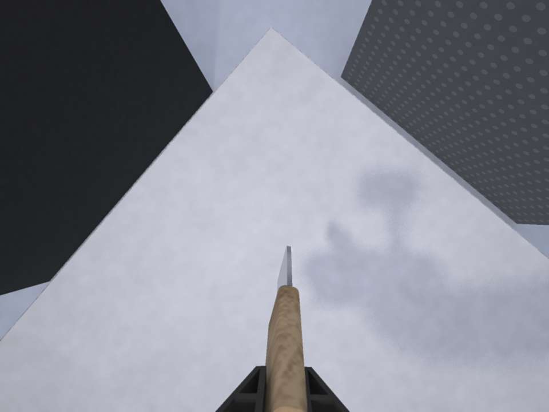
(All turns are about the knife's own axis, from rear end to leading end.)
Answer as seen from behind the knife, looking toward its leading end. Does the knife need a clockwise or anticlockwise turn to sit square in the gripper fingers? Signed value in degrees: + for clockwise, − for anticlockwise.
-14

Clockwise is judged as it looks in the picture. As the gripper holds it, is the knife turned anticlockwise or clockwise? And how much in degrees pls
14° clockwise

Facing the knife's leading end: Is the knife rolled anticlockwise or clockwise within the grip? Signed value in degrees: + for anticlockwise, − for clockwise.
14

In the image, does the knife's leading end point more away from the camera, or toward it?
Away

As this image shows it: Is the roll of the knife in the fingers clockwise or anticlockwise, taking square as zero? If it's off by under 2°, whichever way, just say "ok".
Clockwise
